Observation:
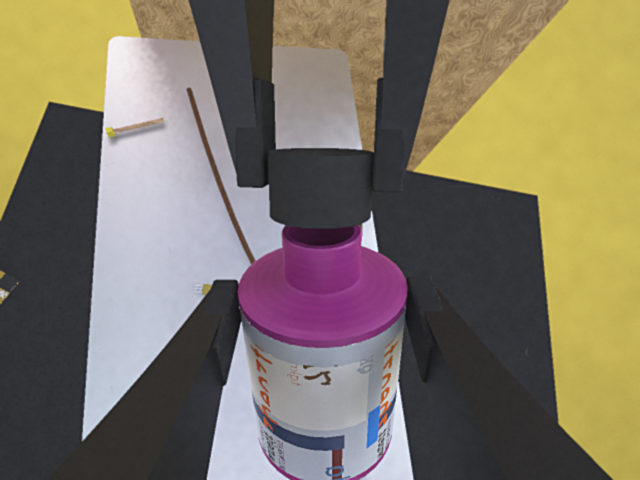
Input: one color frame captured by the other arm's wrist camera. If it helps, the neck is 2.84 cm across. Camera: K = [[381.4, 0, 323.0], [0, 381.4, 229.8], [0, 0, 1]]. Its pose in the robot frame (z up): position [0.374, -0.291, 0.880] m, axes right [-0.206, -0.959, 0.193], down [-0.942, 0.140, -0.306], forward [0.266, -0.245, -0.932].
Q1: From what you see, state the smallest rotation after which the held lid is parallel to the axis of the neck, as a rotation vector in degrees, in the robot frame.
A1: [-3, -10, 3]
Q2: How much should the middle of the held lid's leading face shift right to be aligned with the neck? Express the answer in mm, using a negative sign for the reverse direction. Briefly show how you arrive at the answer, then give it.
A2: Leading end at x=320, y=215, neck at x=321, y=229
Gap along the axis ≈ 5.3 mm
Pushed straight on, it lands at x=320, y=229
Its miss has a component of 1.0 px left
Scale that way ≈ 2.84 px/mm
Offset = 1.0 / 2.84 = 0.4 mm
Answer: 0.4
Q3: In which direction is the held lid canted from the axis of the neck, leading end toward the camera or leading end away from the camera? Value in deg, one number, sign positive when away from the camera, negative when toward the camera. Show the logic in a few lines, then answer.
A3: If it were straight, the held lid would be seen about 65° from end-on
It's seen about 76° from end-on
Its back end leans 76 - 65 = 11° away from the camera, so its leading end points toward the camera
Answer: -11
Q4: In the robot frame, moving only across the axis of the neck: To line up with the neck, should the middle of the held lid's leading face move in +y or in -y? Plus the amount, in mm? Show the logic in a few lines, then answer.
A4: Move right ≈ 0.4 mm, along [-0.19, -0.96, 0.19]
Move away from the camera ≈ -0.4 mm, along [0.67, -0.27, -0.69]
y: 0.4 × -0.96 + -0.4 × -0.27 = -0.3 mm
Answer: -y, 0.3 mm
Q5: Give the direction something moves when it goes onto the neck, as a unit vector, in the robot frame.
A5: [-0.72, 0.00, -0.70]
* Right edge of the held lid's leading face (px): x=370, y=215
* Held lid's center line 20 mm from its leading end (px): x=320, y=156
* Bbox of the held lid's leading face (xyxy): [269, 204, 370, 229]
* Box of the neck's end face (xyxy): [283, 213, 360, 248]
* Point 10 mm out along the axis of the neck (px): x=321, y=203
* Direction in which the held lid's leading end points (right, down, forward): [-0.01, 0.96, 0.28]
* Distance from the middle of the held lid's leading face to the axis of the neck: 0.5 mm
